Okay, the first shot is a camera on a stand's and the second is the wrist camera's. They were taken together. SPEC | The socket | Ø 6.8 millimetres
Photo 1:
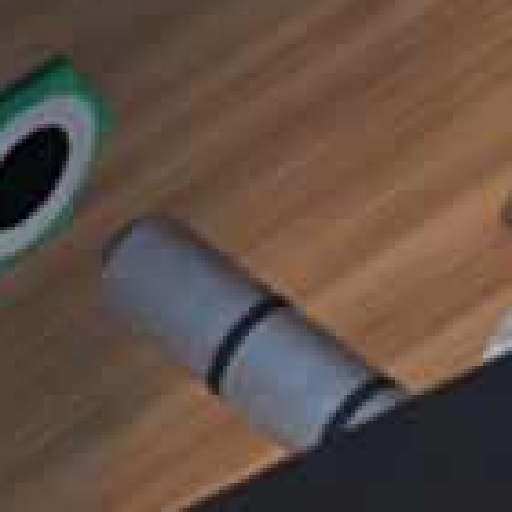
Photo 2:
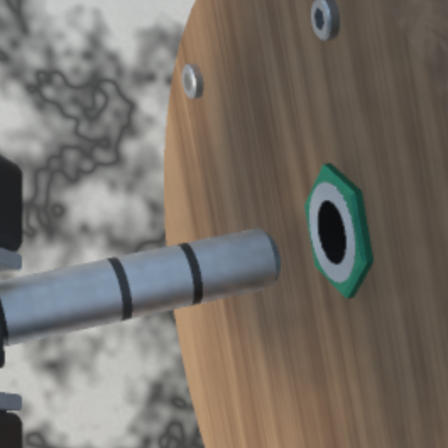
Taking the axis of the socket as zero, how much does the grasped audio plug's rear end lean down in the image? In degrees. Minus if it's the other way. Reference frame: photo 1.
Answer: 0

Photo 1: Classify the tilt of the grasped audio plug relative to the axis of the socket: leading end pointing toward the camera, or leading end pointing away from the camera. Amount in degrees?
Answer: 3° toward

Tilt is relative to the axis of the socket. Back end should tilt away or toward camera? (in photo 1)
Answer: toward

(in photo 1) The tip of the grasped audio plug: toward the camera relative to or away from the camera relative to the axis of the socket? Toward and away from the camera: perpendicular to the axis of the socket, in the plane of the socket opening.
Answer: away
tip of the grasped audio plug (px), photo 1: (125, 252)
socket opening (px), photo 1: (24, 178)
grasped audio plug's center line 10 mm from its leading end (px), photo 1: (262, 355)
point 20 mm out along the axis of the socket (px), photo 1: (292, 377)
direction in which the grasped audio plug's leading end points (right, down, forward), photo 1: [-0.69, -0.56, 0.46]
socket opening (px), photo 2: (332, 232)
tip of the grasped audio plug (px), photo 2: (272, 256)
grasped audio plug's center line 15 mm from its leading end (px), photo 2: (135, 285)
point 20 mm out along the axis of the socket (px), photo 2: (153, 264)
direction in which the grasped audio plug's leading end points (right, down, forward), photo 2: [0.90, -0.25, 0.37]
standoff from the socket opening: 6.5 mm
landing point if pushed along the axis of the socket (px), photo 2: (327, 246)
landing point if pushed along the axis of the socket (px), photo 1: (41, 189)

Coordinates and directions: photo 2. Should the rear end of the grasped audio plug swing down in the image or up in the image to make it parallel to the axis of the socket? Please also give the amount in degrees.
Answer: 1° up
